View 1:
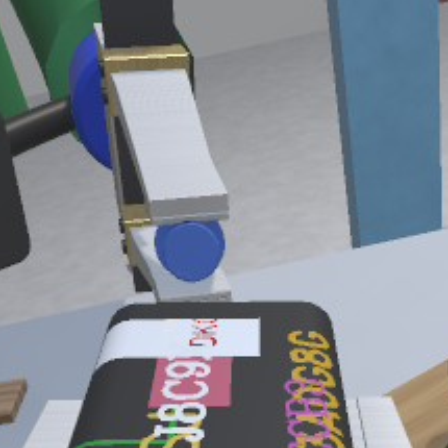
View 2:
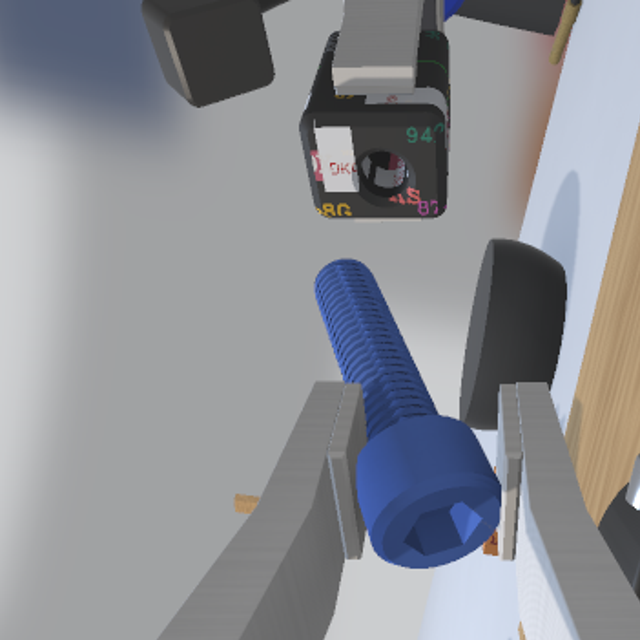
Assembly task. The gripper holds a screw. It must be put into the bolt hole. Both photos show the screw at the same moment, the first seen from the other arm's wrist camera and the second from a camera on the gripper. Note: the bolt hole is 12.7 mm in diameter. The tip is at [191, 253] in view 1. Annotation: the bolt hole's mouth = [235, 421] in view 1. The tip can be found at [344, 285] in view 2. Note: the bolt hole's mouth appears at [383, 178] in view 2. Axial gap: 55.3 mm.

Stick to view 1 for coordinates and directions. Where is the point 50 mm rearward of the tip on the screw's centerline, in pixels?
[189, 243]
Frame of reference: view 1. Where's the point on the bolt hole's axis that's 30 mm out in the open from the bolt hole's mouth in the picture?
[238, 321]
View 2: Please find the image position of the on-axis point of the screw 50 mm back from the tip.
[419, 471]
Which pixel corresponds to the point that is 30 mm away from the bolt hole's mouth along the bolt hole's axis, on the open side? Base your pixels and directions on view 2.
[372, 249]
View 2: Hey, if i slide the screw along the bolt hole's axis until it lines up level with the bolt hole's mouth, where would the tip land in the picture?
[371, 140]
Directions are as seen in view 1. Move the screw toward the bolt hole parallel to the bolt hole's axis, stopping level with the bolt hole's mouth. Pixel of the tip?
[164, 410]
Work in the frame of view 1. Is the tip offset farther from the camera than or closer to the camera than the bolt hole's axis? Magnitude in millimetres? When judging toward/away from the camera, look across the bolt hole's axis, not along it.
closer, 0.6 mm
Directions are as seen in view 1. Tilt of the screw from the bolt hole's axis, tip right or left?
right
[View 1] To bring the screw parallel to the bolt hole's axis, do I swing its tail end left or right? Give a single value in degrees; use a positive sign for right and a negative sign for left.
3
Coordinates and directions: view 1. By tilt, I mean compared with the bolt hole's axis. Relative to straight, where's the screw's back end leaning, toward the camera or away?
It's leaning away from the camera.
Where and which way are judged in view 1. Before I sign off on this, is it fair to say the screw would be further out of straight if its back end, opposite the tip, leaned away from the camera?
Yes
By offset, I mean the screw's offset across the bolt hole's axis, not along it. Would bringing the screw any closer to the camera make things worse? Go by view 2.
Yes
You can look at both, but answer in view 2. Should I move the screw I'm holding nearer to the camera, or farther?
I should move it farther.
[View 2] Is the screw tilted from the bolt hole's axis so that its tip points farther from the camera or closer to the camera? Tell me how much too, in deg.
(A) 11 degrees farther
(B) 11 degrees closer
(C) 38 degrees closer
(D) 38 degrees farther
A
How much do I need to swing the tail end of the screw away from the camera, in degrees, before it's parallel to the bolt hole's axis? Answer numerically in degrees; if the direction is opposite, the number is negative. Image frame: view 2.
11
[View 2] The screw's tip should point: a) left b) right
b
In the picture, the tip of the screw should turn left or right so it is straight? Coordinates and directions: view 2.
right
